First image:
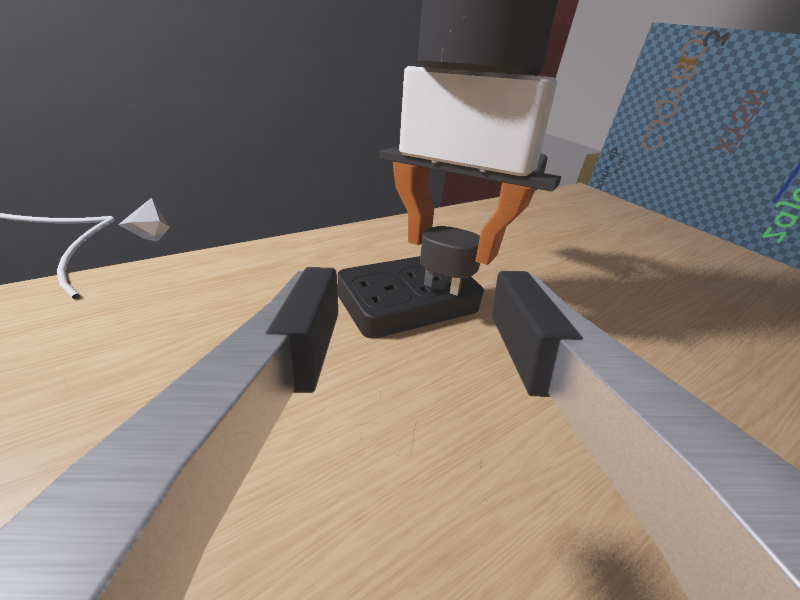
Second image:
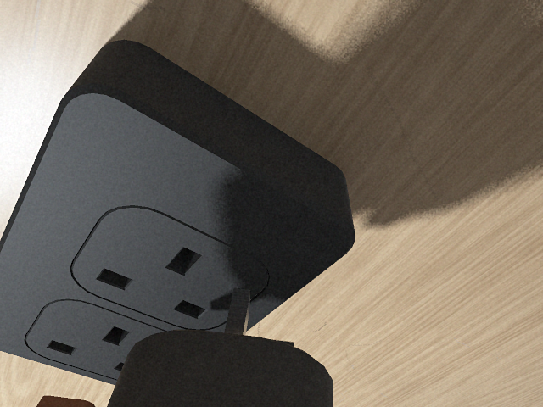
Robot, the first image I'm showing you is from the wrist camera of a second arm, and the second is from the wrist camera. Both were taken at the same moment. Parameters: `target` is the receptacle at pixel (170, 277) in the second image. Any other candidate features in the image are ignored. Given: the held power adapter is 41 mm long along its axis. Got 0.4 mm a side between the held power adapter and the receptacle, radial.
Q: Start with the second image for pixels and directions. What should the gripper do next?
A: Swing the held power adapter's back end 5 degrees to the right and 2 degrees further from the camera, pivoting on its leading end. Twist it 32 degrees clockwise, as seen from its back end. Shift the held power adapter 19 mm to the left and 4 mm nearer to the camera. Then slide it straight in.
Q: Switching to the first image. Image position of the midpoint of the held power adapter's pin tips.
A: (446, 284)
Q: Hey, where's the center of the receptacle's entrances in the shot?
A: (427, 280)
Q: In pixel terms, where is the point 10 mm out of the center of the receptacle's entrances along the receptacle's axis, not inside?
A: (429, 269)
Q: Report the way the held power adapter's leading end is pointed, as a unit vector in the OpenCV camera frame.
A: [-0.07, 0.86, 0.51]
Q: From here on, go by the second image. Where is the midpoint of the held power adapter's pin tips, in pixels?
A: (241, 317)
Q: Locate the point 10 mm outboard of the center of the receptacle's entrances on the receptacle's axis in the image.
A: (161, 311)
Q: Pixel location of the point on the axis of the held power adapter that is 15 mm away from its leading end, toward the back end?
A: (231, 371)
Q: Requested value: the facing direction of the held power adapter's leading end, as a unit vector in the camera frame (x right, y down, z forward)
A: [0.10, -0.62, 0.78]
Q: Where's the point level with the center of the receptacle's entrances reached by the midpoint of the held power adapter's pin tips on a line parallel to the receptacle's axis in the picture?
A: (243, 296)
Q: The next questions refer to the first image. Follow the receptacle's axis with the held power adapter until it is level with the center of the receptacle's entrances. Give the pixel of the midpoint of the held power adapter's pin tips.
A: (444, 291)
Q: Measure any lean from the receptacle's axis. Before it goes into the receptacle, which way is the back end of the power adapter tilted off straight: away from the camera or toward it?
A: The back end is tilted 4° away from the camera.
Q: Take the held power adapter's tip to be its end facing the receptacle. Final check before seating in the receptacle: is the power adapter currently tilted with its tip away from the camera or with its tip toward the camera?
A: It is tilted with its tip 4° toward the camera.
